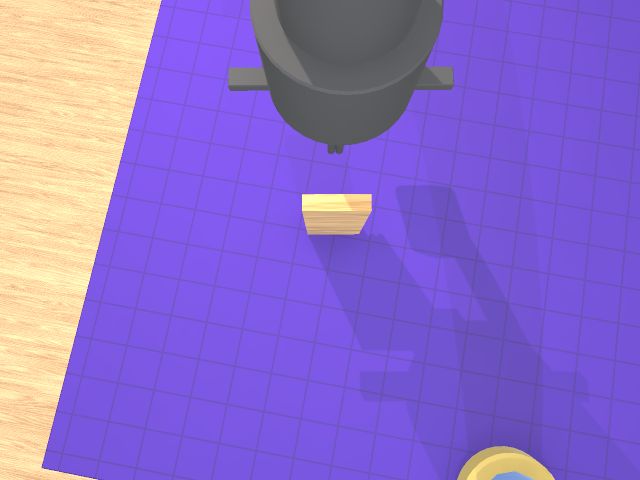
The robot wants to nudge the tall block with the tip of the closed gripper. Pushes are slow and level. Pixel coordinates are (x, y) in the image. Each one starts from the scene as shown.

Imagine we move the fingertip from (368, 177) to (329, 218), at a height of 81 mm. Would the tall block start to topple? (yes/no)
yes

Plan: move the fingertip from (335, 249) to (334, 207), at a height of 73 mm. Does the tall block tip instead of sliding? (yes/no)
yes
